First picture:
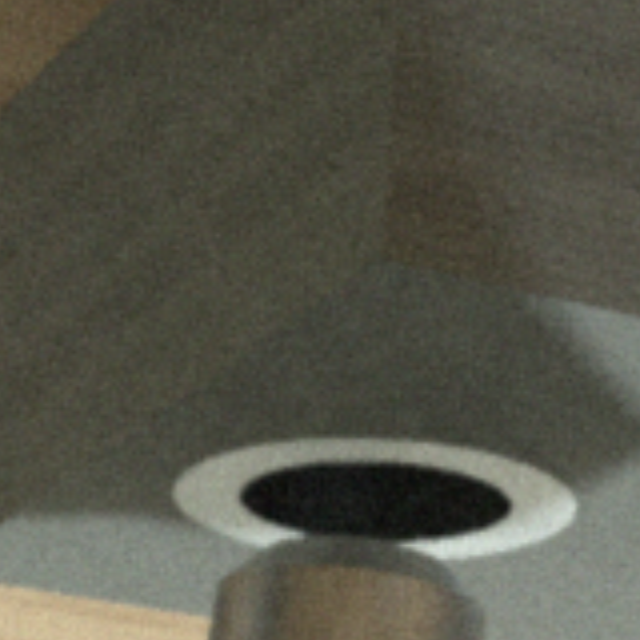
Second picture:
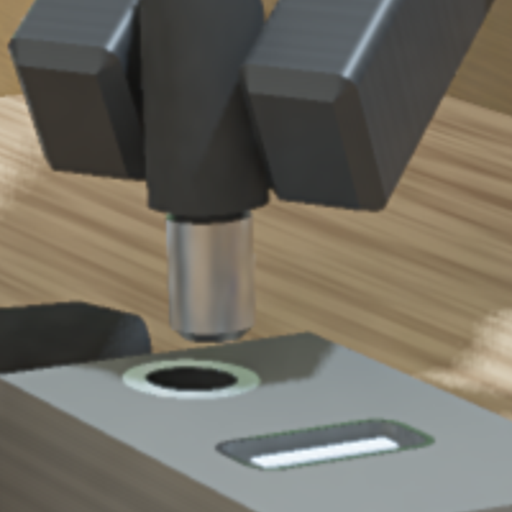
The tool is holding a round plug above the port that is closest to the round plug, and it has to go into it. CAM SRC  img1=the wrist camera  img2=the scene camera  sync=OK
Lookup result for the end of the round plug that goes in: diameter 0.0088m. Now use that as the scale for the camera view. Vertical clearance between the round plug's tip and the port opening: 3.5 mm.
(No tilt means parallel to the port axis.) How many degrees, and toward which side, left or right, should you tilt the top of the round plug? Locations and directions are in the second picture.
3.4 degrees, right

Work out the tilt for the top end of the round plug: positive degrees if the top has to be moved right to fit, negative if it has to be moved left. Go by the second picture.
+3.4°

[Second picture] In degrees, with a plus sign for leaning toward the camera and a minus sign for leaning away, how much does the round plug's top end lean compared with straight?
-1.9°

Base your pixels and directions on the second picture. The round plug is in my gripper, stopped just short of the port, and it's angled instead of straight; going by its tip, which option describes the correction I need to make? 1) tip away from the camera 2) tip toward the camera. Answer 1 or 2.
1

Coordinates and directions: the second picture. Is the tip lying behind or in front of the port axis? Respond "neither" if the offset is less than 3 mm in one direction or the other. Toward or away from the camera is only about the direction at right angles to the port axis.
behind

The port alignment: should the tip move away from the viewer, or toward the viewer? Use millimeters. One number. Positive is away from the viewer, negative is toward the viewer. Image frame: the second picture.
-4.1
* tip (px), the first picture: (356, 564)
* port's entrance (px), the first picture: (376, 501)
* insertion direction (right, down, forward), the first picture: [0.00, -0.85, 0.52]
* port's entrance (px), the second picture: (191, 379)
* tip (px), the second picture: (213, 336)
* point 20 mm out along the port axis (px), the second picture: (196, 189)
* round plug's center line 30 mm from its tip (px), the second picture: (203, 47)
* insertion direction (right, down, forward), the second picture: [0.01, 0.96, 0.29]
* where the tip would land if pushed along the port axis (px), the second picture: (212, 368)
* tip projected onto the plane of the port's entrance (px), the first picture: (364, 459)

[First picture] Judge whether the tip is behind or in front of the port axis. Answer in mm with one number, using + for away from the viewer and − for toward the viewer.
-4.6

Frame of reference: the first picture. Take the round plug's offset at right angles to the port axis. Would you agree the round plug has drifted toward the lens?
Yes
